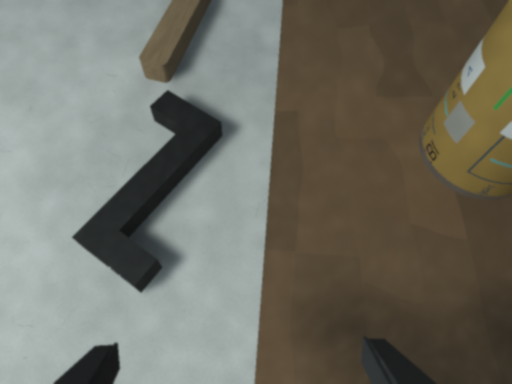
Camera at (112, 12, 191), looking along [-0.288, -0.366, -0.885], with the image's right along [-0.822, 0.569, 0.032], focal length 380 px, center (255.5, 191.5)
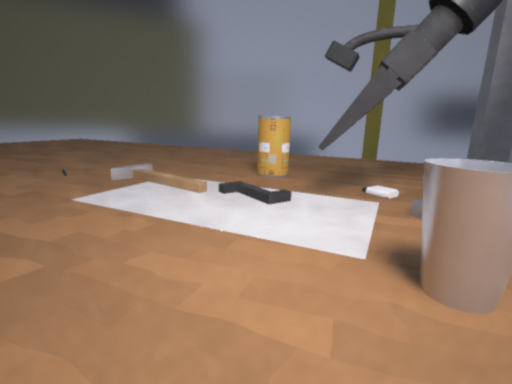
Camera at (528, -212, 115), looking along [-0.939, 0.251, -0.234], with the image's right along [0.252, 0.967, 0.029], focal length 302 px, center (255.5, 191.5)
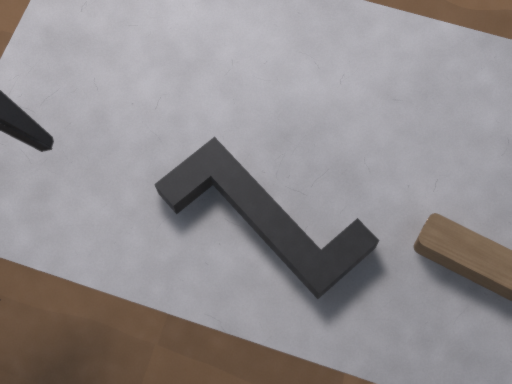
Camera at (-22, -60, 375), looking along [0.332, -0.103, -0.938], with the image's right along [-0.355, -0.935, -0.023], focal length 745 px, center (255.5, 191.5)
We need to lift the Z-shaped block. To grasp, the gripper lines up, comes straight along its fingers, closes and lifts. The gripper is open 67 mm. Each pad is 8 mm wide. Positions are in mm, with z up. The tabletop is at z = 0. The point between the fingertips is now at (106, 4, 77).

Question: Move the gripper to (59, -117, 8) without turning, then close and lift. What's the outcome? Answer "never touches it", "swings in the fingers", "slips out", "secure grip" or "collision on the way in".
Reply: secure grip
